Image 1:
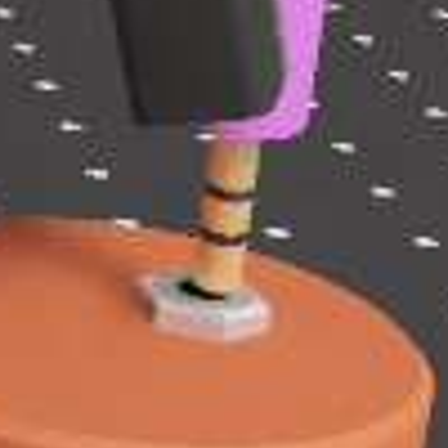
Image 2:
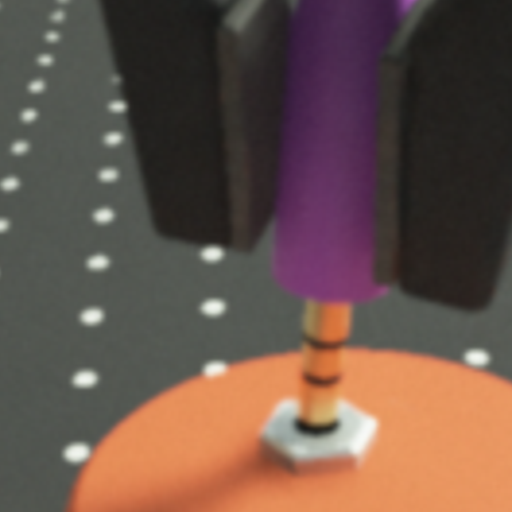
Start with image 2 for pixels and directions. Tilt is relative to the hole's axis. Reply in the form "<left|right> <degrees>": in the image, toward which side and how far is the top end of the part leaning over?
right 6
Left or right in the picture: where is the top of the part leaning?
Right
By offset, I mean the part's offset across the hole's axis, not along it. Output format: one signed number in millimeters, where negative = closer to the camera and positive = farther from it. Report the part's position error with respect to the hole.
0.8
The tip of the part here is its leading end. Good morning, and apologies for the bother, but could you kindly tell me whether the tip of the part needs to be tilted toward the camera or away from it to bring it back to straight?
Toward
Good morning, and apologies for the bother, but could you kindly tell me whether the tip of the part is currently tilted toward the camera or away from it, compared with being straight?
Away
